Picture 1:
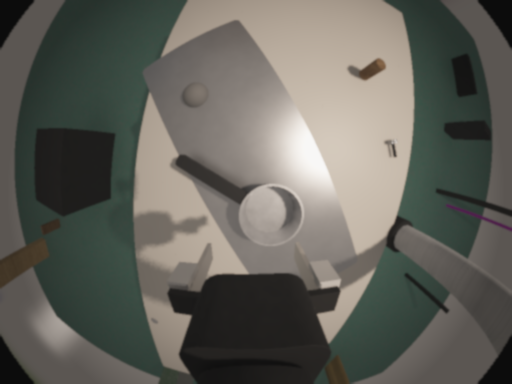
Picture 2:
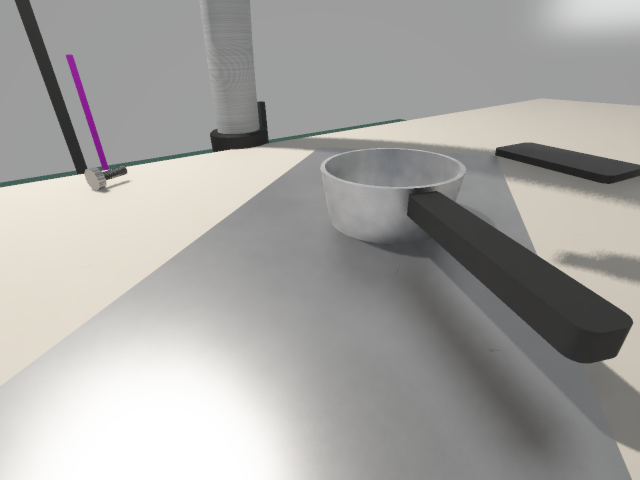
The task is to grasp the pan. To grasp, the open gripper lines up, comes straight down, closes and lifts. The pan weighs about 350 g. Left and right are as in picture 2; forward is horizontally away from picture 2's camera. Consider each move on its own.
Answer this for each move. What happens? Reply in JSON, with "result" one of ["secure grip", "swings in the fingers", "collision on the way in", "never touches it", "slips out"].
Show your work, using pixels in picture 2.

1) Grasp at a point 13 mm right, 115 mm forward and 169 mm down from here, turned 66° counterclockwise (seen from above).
Open fingertips: [365, 165] and [427, 156]
Their height above the table: 25 mm
Way in: clear.
Between the pads: nothing. They close 6 mm to the side of it.
Answer: {"result": "never touches it"}

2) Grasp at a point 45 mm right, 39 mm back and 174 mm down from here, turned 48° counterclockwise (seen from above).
Open fingertips: [438, 235] and [551, 230]
Their height above the table: 20 mm
Way in: a finger hits the pan at [432, 201].
Answer: {"result": "collision on the way in"}
